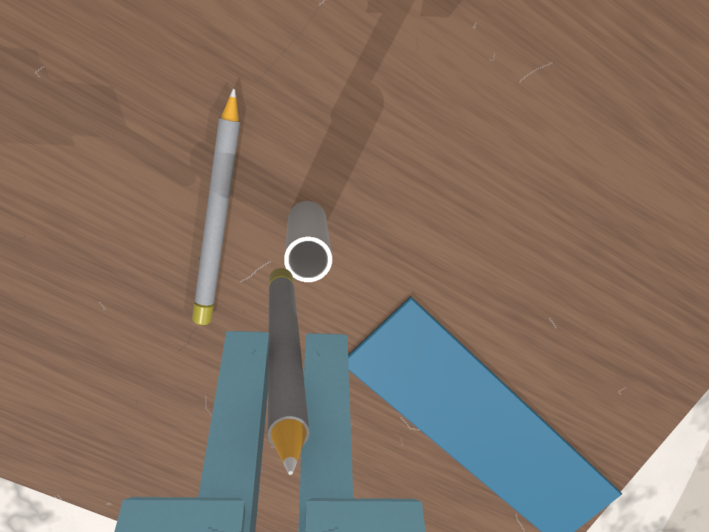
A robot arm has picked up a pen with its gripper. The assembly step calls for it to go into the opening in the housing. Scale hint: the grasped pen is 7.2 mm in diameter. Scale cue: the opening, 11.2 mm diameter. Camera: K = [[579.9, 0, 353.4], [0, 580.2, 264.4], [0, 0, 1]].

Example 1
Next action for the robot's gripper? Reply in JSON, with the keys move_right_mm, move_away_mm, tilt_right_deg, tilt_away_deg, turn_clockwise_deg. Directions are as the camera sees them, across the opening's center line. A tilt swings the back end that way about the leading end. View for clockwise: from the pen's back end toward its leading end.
{"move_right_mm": 7.8, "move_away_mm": -6.1, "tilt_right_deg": -3, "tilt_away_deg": 0, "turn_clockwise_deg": 0}
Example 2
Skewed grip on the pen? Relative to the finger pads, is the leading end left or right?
left
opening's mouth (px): (308, 259)
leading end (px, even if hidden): (281, 278)
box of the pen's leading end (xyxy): [272, 270, 289, 286]
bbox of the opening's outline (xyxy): [289, 241, 326, 277]
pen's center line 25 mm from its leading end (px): (282, 312)
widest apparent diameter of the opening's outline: 38 px
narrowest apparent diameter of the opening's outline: 35 px
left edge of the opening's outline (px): (289, 258)
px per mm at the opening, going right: 3.4
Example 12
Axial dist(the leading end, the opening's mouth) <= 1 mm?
yes
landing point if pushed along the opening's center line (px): (281, 277)
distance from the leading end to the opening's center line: 9.9 mm
